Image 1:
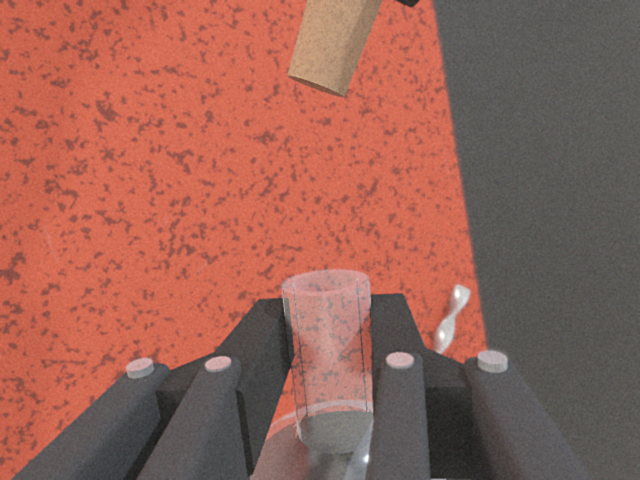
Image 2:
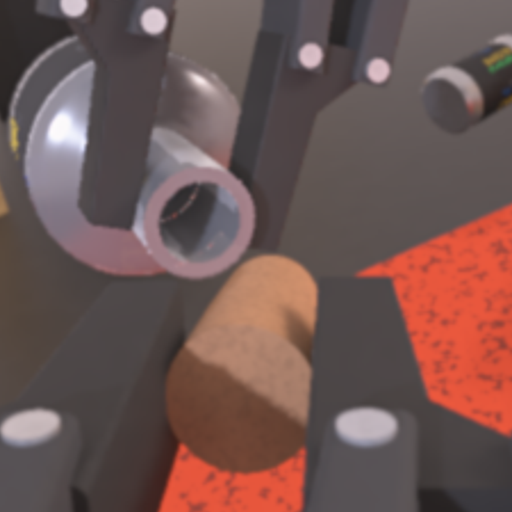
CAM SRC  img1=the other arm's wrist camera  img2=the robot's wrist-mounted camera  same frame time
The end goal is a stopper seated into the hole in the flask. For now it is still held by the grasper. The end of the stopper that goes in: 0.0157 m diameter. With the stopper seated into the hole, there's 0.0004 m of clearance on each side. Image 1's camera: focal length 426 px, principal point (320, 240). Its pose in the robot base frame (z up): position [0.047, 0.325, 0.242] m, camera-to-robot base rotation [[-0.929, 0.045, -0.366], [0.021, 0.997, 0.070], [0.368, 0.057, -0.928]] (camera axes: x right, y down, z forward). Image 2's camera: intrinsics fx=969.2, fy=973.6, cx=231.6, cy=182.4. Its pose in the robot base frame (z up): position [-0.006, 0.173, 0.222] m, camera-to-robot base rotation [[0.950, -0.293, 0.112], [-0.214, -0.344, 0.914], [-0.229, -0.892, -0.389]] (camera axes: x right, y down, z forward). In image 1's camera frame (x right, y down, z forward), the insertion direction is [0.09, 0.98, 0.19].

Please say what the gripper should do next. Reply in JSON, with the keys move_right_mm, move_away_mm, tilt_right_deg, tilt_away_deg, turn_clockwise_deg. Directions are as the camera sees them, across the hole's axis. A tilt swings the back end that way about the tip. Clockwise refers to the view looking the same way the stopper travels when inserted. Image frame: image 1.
{"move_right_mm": -2.0, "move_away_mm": 0.9, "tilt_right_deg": -25, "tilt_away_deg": 3, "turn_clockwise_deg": 0}
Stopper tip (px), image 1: (315, 86)
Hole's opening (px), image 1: (325, 281)
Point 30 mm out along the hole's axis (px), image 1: (314, 161)
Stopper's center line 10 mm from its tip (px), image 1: (330, 42)
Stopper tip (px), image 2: (271, 302)
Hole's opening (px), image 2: (199, 222)
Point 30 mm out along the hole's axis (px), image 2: (248, 272)
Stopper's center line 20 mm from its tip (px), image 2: (258, 343)
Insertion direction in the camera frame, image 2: [-0.30, -0.23, 0.93]
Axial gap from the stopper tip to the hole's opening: 46.8 mm
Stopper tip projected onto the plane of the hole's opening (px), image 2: (190, 217)
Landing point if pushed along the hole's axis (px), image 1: (333, 281)

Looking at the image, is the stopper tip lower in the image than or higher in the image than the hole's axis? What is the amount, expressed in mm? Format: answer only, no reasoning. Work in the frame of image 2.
1.1 mm higher

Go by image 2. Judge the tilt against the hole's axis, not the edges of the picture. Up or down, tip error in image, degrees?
Down 5.8°

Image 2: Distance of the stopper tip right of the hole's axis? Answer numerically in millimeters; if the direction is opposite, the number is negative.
-1.9

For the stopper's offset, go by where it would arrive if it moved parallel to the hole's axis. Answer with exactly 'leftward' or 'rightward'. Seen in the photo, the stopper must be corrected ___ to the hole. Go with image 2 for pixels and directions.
rightward
